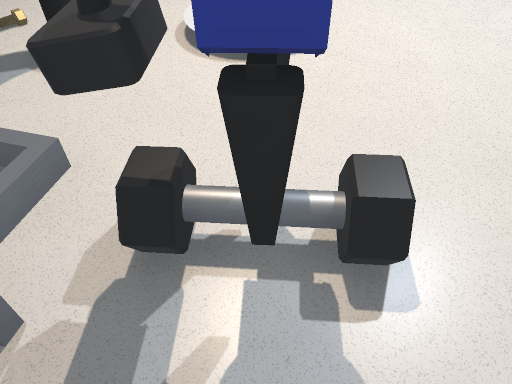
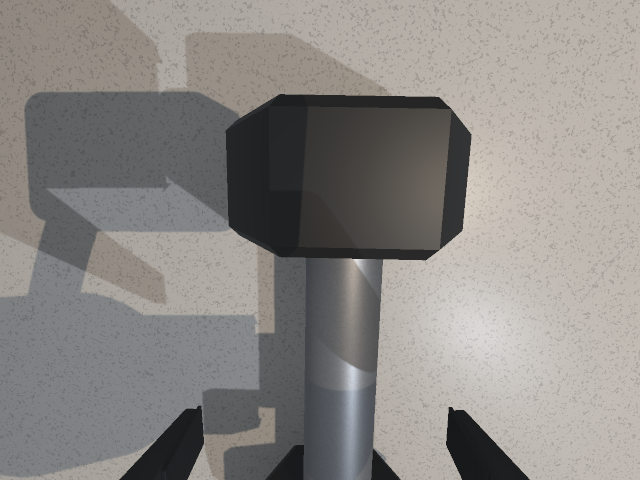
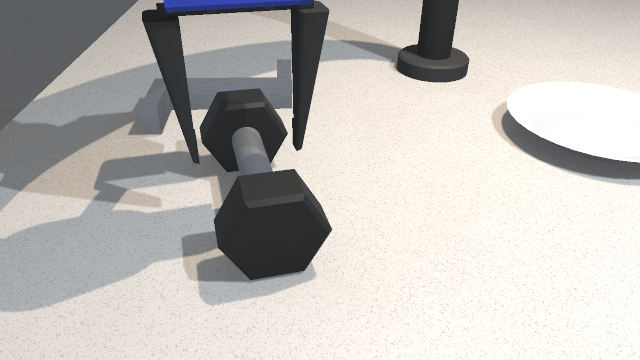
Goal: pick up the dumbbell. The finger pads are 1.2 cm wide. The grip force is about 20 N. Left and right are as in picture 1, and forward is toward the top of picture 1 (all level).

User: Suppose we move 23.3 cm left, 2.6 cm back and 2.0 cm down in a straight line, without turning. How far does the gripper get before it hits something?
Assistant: About 4.6 cm
